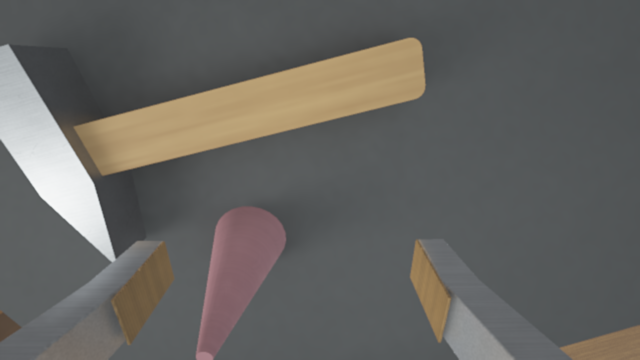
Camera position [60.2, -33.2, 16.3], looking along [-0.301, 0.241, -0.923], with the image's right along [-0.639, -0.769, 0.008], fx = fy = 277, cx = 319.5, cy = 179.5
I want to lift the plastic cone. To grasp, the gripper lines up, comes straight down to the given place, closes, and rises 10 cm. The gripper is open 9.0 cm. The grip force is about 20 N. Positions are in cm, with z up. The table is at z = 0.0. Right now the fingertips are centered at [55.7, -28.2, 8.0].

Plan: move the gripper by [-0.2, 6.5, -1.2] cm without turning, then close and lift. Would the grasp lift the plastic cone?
Yes
